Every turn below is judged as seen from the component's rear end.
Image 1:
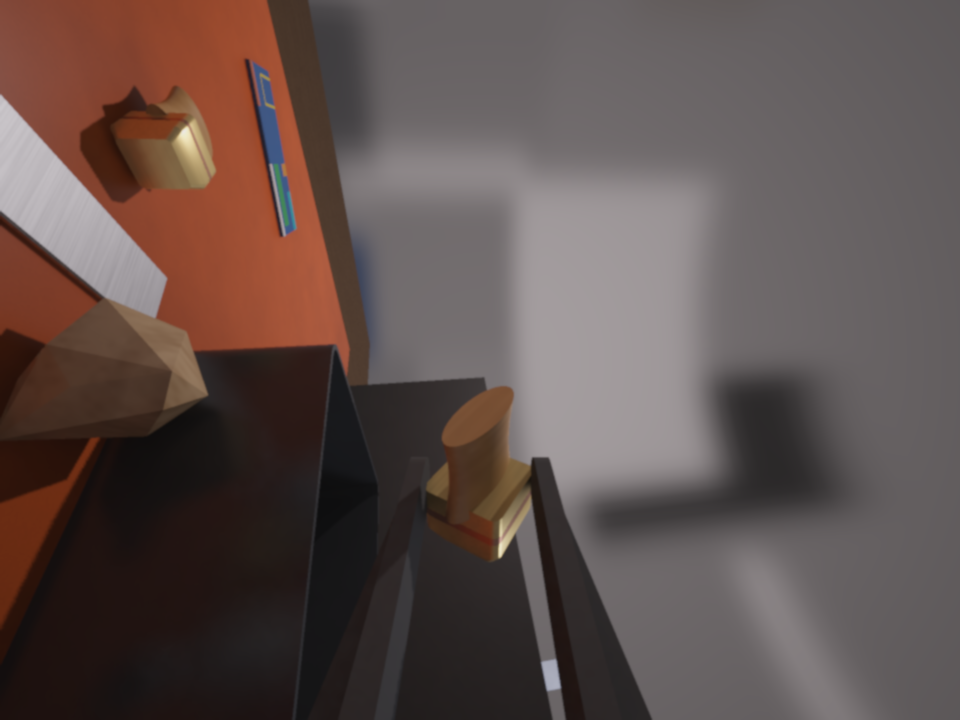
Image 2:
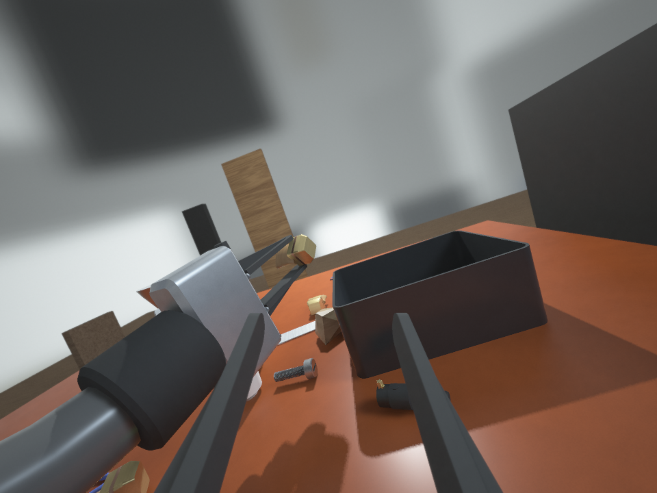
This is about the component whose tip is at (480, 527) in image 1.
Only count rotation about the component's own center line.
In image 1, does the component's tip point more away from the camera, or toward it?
away
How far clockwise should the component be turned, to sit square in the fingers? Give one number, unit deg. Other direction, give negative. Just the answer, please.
-30
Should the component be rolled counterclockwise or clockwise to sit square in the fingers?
counterclockwise
